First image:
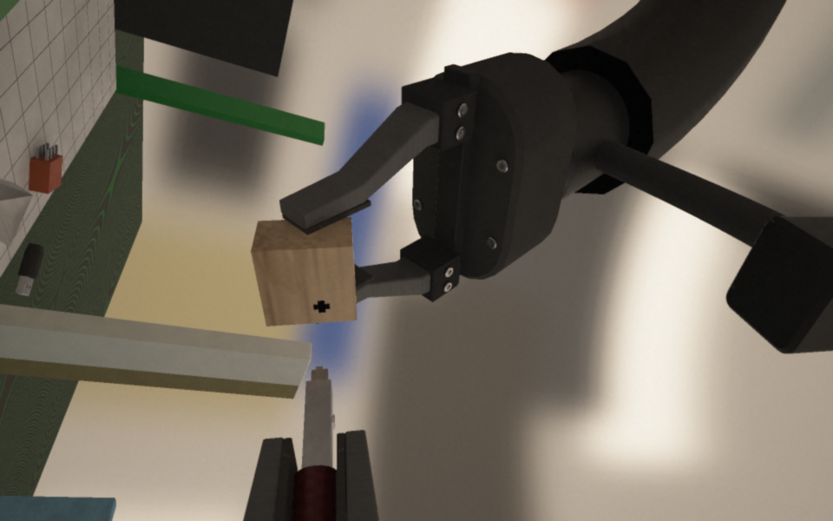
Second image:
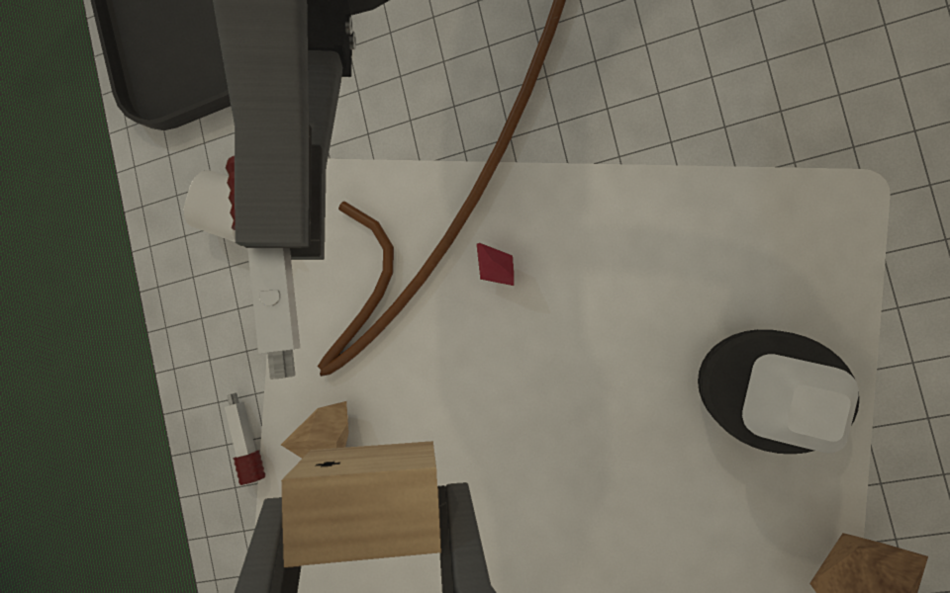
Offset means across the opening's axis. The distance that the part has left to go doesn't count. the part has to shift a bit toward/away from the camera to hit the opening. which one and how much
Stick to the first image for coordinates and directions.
toward, 8.7 mm
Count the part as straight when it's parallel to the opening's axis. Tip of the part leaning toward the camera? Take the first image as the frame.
Yes
